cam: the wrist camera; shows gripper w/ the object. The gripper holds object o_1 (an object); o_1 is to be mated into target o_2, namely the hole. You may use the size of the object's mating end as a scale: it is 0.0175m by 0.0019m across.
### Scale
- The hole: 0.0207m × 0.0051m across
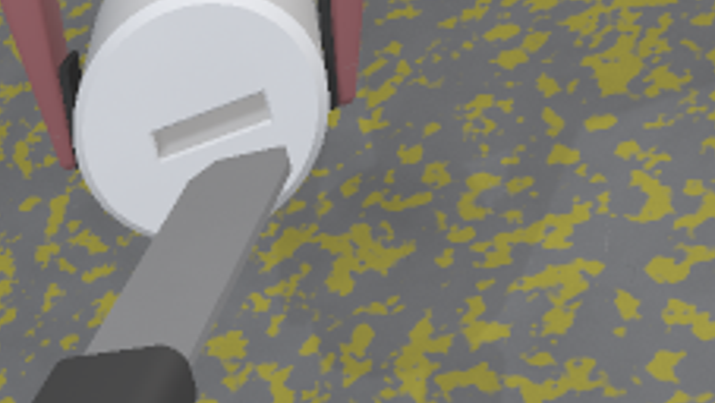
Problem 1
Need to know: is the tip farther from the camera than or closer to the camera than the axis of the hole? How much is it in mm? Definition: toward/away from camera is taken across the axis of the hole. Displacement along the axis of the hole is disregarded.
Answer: closer, 1.1 mm
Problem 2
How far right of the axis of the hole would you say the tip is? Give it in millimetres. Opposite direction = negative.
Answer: 7.0
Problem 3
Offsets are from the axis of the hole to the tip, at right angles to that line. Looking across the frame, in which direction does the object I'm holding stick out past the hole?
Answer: To the right.
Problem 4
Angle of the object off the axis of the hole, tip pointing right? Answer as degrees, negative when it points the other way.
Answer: 14.1
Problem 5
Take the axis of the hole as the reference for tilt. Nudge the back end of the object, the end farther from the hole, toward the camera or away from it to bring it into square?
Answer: Toward the camera
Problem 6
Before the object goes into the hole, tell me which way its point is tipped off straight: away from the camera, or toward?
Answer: Toward
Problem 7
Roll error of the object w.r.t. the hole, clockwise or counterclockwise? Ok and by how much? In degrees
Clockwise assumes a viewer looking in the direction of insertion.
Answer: clockwise, 2.3°
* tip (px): (250, 155)
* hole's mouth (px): (210, 127)
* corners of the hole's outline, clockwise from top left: (152, 134), (263, 93), (269, 120), (160, 160)
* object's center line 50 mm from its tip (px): (170, 299)
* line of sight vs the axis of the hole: 20.0°
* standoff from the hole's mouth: 18.5 mm
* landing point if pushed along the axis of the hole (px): (249, 116)
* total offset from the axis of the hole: 7.1 mm
